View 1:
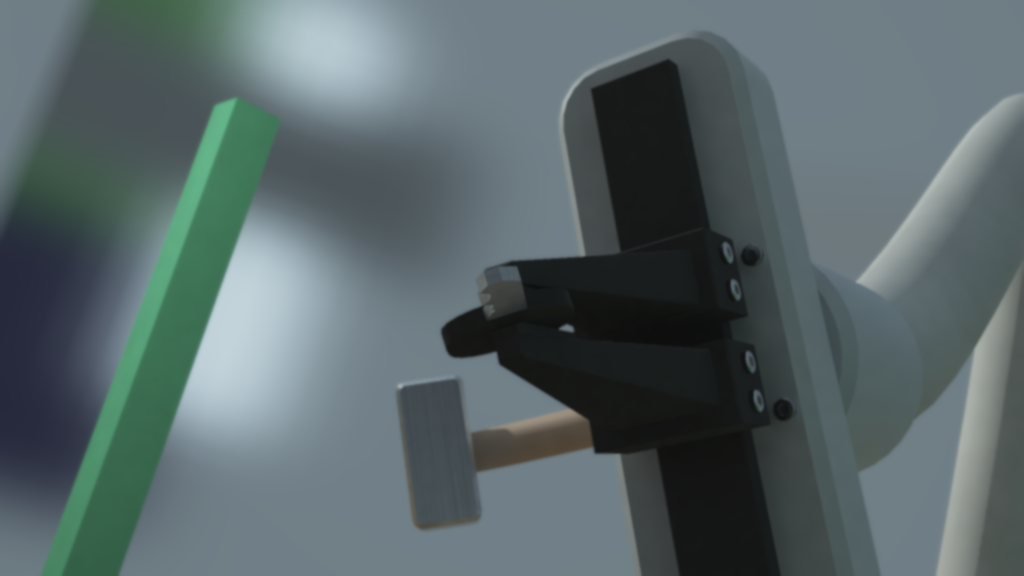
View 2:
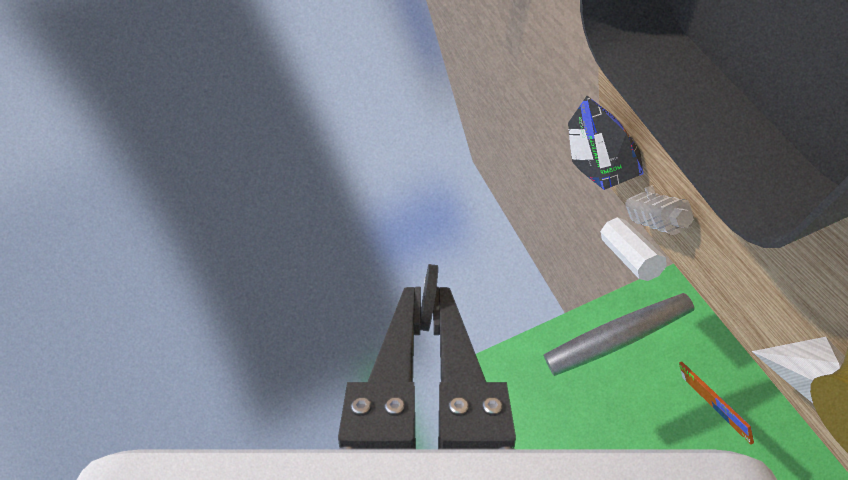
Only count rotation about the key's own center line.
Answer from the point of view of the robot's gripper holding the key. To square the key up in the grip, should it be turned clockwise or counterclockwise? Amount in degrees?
counterclockwise, 8.7°
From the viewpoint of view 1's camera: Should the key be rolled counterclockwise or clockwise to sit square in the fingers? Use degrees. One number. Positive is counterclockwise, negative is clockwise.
-8.7
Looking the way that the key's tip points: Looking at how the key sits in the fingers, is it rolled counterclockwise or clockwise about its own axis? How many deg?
clockwise, 8.7°
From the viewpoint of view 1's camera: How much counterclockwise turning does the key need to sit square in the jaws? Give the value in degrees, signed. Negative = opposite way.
-8.7
